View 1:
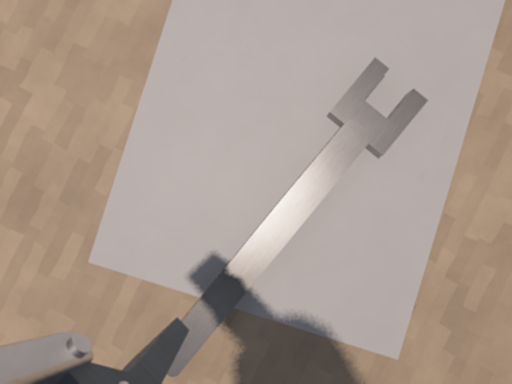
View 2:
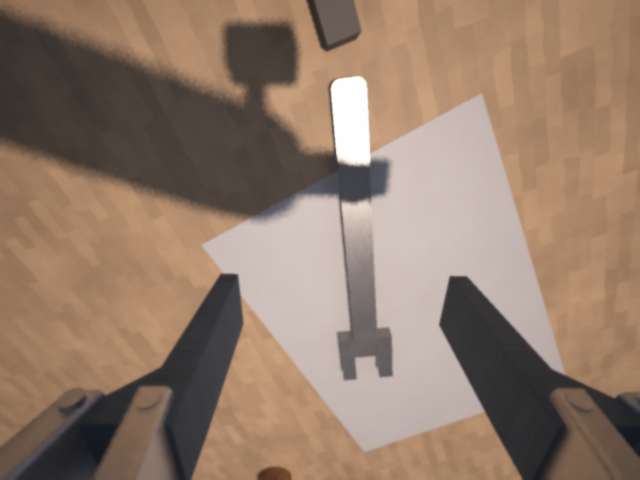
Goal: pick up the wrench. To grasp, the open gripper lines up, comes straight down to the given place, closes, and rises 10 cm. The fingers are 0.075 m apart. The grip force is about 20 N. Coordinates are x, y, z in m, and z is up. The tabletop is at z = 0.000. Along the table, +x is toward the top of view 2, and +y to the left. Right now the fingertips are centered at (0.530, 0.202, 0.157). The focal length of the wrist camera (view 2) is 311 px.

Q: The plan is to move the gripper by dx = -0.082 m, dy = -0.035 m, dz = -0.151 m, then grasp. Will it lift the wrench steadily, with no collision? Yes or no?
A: Yes
